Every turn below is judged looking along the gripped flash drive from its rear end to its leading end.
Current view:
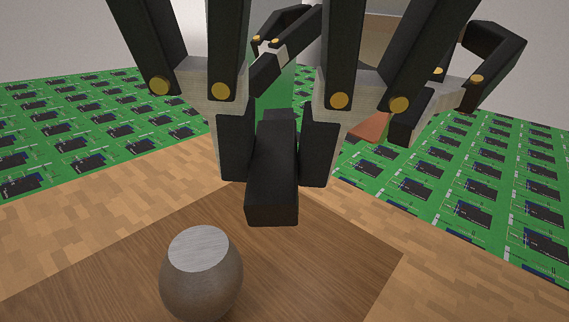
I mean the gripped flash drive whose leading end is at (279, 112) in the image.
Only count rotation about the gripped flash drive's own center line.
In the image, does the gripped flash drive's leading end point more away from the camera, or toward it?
Away
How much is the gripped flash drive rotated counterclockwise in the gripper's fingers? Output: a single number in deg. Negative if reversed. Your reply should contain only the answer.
8.7
